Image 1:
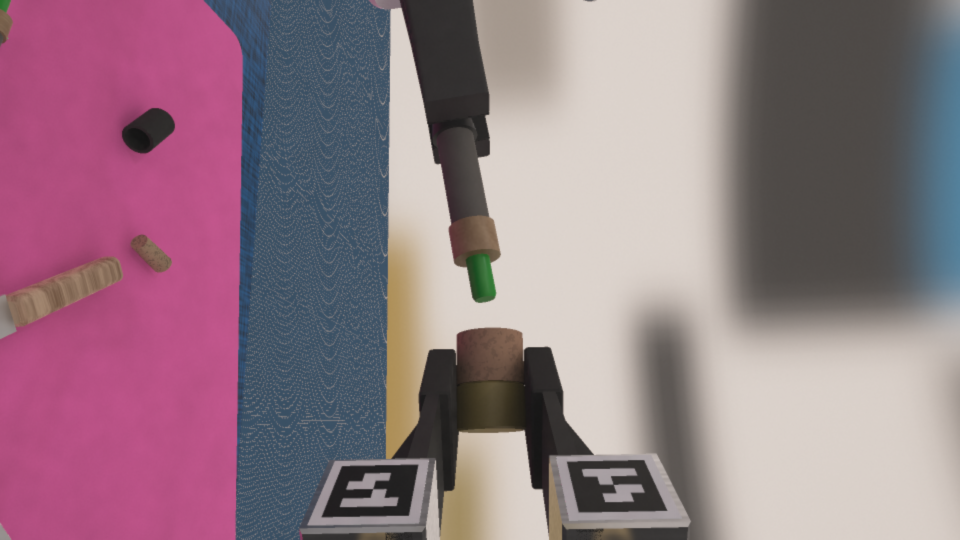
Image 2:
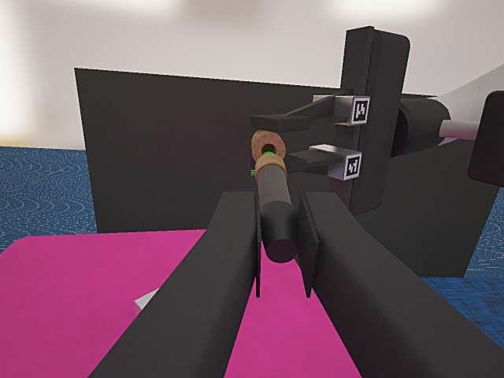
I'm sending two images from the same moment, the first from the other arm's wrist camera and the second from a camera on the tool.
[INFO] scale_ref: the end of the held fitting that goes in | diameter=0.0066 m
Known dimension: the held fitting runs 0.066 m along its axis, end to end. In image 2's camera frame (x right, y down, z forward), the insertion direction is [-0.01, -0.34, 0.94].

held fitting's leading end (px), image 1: (485, 299)
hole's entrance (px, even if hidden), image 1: (489, 335)
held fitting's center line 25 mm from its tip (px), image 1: (469, 215)
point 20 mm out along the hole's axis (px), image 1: (487, 262)
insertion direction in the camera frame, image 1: [0.02, 0.95, -0.33]
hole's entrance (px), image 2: (268, 151)
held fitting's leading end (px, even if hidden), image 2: (268, 157)
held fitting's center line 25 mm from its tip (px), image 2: (271, 181)
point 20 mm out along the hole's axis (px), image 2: (271, 160)
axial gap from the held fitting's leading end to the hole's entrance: 10 mm
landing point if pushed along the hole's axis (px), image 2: (267, 152)
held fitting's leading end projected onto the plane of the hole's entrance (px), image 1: (485, 336)
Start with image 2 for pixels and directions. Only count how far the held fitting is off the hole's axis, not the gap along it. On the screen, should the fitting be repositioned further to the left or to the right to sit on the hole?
It should be repositioned further to the right.
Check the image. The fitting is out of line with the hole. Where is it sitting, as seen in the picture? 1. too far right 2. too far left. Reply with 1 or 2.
2
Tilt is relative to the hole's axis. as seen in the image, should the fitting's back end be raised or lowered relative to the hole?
it should be raised.
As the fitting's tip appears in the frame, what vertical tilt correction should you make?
Tip tilted down
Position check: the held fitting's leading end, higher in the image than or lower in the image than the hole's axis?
lower
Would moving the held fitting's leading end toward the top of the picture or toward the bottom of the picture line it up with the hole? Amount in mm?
1 mm up
